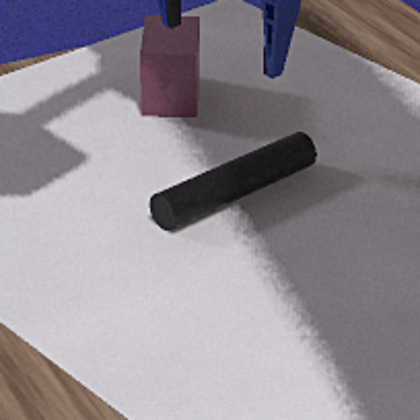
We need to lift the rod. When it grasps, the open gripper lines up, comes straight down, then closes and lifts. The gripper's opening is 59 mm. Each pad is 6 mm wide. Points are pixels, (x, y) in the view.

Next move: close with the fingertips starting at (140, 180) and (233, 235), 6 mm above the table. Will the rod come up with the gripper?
Yes.
